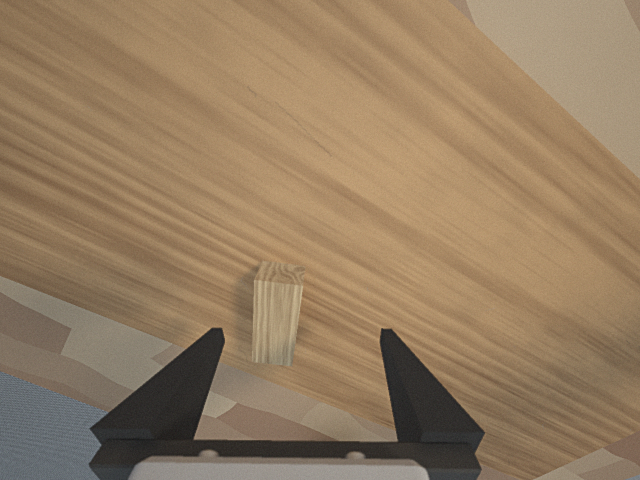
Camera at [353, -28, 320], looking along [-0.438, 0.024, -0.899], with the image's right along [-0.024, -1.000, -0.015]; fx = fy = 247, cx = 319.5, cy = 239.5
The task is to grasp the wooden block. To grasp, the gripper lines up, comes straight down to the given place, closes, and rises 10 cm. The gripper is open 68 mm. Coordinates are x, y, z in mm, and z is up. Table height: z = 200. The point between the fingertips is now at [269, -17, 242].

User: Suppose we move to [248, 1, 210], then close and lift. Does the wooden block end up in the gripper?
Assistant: Yes
